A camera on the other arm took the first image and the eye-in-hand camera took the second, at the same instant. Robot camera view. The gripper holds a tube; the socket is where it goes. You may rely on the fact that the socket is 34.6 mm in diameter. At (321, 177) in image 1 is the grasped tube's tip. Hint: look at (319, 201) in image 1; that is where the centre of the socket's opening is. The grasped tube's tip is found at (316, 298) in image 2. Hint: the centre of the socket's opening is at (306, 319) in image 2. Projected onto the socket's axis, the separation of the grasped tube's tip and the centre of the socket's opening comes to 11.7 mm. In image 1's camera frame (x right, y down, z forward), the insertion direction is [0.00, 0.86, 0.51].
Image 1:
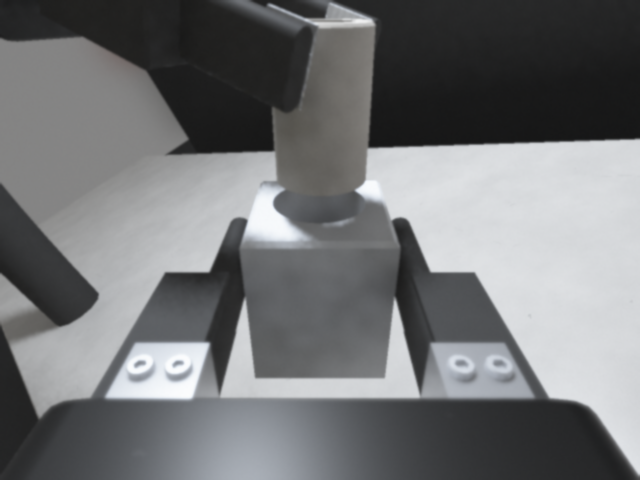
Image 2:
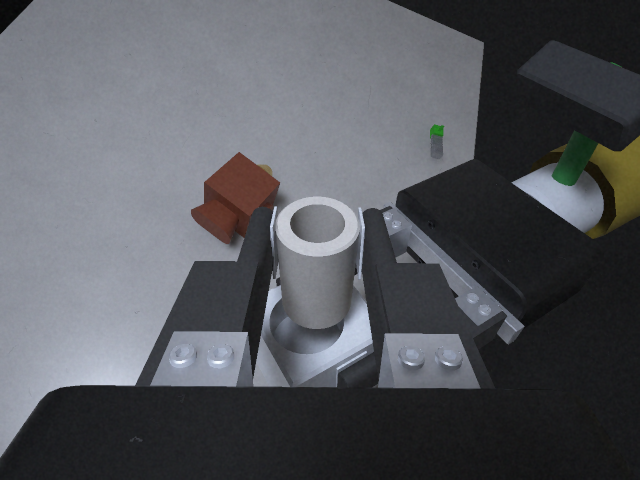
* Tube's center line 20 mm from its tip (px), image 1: (321, 118)
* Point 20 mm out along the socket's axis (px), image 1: (318, 148)
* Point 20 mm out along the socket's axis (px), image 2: (306, 294)
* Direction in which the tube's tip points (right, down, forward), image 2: [-0.01, 0.68, 0.73]
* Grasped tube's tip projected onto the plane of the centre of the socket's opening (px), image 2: (316, 313)
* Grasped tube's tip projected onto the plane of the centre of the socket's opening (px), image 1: (321, 208)
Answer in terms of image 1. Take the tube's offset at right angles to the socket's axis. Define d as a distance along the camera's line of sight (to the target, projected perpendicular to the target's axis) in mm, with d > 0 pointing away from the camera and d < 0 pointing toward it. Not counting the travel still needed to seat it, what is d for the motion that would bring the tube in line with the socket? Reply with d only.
6
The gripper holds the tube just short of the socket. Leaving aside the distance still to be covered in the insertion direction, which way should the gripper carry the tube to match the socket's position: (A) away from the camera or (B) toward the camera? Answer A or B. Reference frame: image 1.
A
